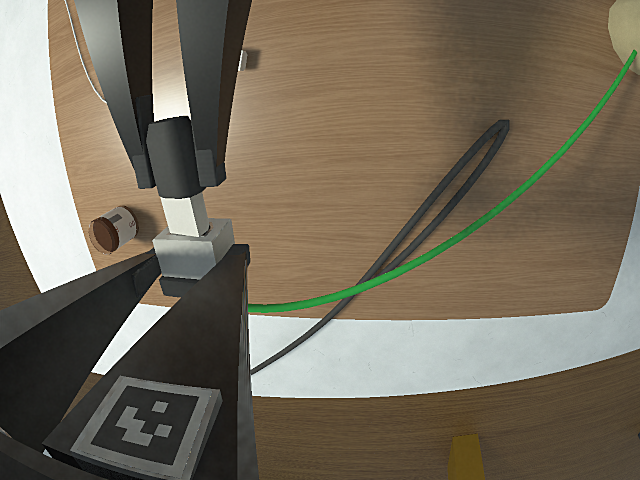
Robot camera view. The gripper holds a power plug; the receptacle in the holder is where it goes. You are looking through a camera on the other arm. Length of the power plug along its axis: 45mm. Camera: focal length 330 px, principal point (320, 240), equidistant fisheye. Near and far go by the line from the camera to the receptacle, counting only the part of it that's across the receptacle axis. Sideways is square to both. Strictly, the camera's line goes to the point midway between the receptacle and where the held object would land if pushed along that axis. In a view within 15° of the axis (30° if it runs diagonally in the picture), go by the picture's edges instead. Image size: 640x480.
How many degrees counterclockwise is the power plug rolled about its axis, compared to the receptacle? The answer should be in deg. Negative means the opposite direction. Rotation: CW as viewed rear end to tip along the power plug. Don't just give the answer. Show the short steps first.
Across its tip, its midline runs from (184, 235) to (199, 223)
Matched to the receptacle, that would run from (186, 235) to (197, 223)
So it's rolled about 13° clockwise
=> -13

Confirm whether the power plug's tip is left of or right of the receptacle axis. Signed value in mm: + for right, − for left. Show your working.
Tip at (191, 229), receptacle at (192, 228)
Gap along the axis ≈ 0.6 mm
Pushed straight in, it lands at (192, 230)
Its miss has a component of 0.5 px left
Scale that way ≈ 2.39 px/mm
Offset = 0.5 / 2.39 = 0.2 mm
=> -0.2

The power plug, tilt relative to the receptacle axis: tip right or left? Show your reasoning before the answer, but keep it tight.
Tip at (191, 229)
30 mm back along its center line: (175, 158)
If it were straight, that would be at (179, 157)
The difference has a component of 3.9 px left
At about 2.62 px/mm, that's 3.9 / 2.62 = 1.5 mm
Its rear end leans asin(1.5 / 30) = 3° that way, so its tip points right
=> right

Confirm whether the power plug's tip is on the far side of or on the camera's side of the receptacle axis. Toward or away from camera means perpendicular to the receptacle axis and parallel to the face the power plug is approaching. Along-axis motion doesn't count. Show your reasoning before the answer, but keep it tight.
Tip at (191, 229), receptacle at (192, 228)
Gap along the axis ≈ 0.6 mm
Pushed straight in, it lands at (192, 230)
Its miss has a component of 2.2 px towards the camera
Scale that way ≈ 0.97 px/mm
Offset = 2.2 / 0.97 = 2.3 mm
=> camera's side
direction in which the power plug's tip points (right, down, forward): [0.06, 0.87, 0.49]
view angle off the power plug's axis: 66°
